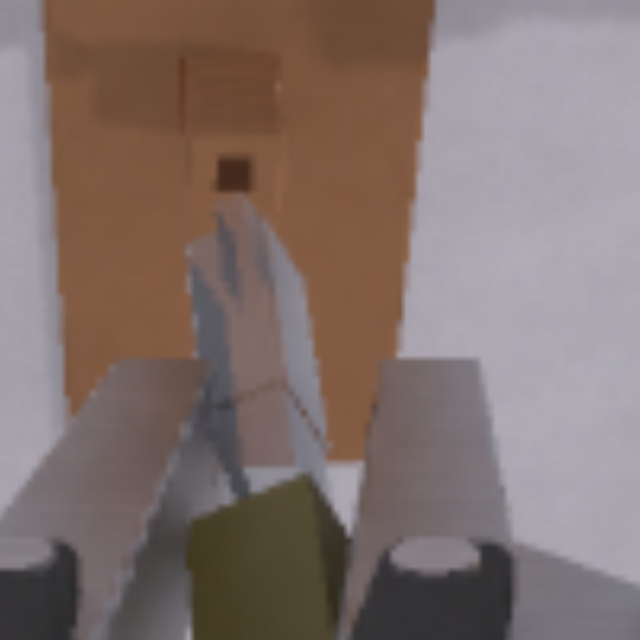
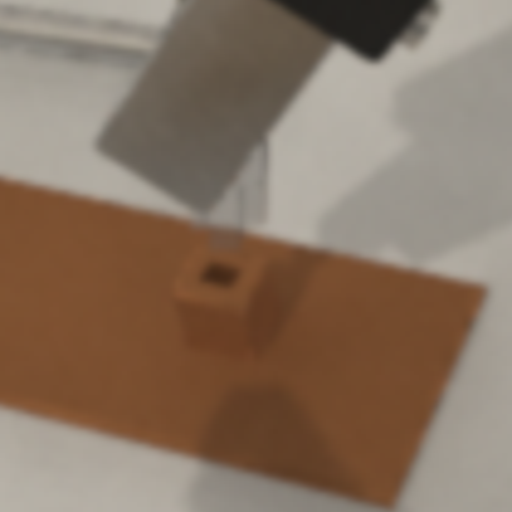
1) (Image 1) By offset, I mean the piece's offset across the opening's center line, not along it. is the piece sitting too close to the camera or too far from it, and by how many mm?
too close to the camera, 2 mm

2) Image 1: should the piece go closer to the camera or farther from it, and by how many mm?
farther from the camera, 2 mm

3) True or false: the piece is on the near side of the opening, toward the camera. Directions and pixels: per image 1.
True

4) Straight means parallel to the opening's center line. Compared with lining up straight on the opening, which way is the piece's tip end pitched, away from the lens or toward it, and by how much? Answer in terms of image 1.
Away from the lens, 10.4°

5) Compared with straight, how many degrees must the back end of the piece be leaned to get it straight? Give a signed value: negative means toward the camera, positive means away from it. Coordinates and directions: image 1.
+10.4°
